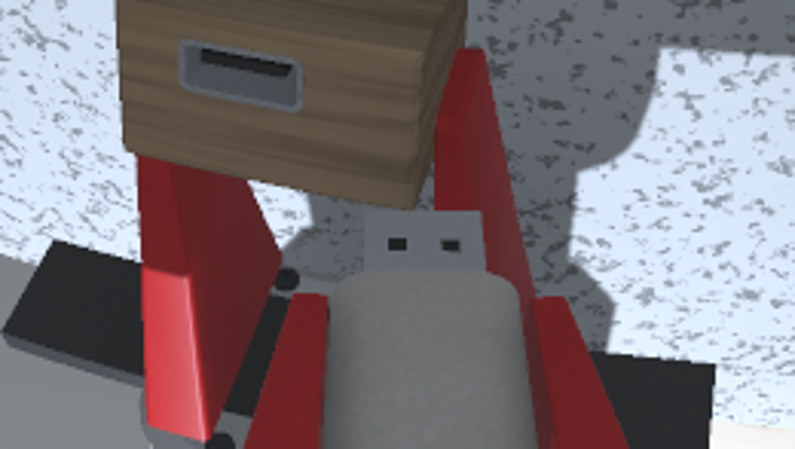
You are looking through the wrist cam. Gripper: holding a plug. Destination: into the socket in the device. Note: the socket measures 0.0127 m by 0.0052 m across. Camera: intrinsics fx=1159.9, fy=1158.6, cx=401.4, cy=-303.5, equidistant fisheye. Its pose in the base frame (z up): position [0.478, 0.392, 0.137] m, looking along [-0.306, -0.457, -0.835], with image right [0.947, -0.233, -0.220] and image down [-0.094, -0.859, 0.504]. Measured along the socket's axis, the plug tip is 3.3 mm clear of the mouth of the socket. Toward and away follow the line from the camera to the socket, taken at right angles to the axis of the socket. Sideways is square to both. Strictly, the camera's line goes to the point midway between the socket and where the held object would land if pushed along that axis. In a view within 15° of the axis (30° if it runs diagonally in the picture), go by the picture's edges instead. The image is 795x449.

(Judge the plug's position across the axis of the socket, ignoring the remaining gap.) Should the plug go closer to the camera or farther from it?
Closer
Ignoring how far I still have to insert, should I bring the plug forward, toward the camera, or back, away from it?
I should bring it forward.
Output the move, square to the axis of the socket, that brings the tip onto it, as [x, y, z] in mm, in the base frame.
[-18.3, 15.9, -4.6]
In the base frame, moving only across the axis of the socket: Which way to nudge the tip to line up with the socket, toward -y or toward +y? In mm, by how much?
+y, 16 mm
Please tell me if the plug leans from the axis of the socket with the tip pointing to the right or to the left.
Left
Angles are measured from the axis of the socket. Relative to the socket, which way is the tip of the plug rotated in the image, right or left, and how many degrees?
Left, 15 degrees
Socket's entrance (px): [239, 75]
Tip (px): [421, 224]
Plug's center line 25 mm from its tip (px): [428, 403]
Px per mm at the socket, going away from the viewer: 7.5
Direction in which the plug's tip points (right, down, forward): [-0.01, -0.26, 0.97]
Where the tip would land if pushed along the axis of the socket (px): [428, 207]
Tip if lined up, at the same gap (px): [228, 90]
